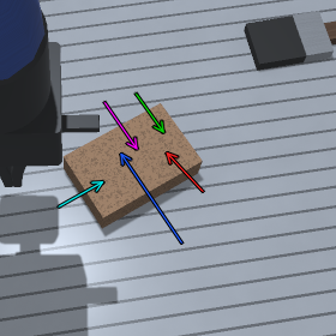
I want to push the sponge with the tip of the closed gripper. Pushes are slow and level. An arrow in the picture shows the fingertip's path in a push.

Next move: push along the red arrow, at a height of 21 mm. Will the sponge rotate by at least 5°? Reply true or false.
true
